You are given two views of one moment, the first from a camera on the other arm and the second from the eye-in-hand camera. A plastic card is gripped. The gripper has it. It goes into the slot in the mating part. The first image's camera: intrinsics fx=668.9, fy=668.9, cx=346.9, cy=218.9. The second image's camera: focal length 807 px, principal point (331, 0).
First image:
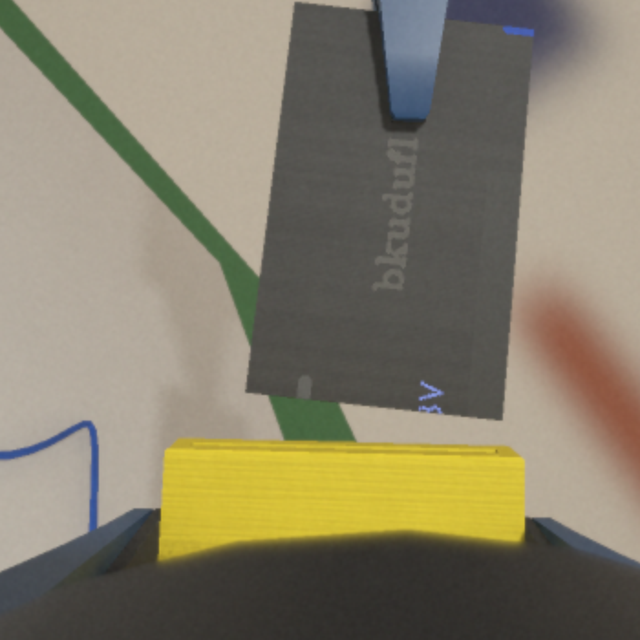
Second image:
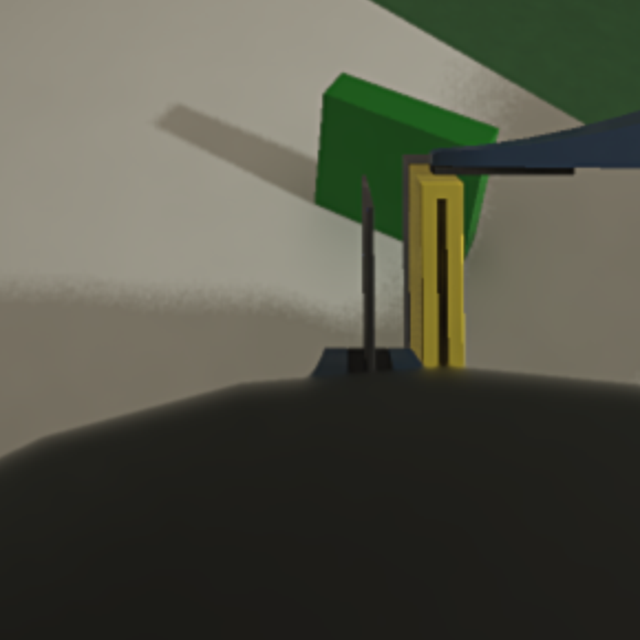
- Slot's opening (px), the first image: (345, 447)
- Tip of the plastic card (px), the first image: (373, 406)
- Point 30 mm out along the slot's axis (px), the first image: (349, 281)
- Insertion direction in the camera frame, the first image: [-0.03, 0.99, -0.11]
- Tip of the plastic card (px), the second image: (364, 299)
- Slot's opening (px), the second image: (443, 322)
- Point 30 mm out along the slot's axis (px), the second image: (461, 371)
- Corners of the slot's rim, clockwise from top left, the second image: (436, 198), (446, 198), (449, 449), (439, 449)
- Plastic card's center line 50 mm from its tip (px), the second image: (367, 359)
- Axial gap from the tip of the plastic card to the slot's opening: 4.4 mm
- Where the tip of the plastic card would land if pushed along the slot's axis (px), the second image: (364, 293)
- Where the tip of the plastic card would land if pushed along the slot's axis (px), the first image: (373, 428)
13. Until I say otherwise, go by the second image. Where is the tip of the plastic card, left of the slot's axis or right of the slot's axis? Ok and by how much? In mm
Left, 16.1 mm
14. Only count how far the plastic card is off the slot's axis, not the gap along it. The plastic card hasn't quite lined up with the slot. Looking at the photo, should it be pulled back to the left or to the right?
It should be pulled back to the right.
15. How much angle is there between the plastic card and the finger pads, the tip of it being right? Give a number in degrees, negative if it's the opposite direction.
1
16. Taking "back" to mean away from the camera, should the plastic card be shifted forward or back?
back
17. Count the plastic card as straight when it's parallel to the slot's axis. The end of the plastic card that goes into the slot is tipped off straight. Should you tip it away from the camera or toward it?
toward
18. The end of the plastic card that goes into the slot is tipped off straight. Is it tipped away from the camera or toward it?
away
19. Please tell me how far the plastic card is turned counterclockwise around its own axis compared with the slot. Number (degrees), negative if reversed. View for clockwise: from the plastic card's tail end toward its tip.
0
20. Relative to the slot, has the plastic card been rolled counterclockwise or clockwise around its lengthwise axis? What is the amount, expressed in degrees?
0°
